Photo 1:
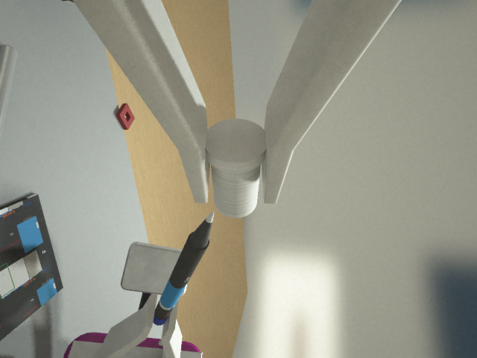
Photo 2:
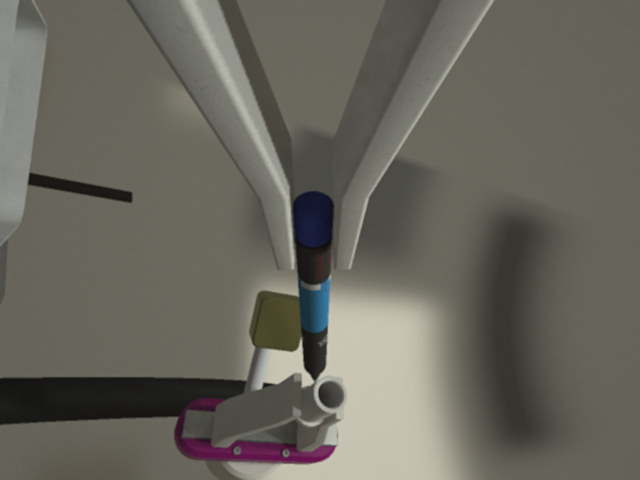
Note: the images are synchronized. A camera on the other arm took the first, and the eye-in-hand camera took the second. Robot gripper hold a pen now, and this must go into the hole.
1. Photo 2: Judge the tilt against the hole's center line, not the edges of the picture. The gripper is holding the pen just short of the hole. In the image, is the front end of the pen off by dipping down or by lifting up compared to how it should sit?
down
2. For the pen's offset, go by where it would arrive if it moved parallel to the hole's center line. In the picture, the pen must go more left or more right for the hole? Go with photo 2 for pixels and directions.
More right
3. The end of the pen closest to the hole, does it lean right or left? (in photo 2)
It leans right.
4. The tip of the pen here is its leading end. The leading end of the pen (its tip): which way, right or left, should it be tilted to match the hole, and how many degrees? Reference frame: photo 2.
Left, 20°
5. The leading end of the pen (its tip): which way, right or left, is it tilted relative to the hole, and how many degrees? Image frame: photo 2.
Right, 20°
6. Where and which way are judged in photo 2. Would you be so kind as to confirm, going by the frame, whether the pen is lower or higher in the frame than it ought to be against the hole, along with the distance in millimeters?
Higher, 4.1 mm
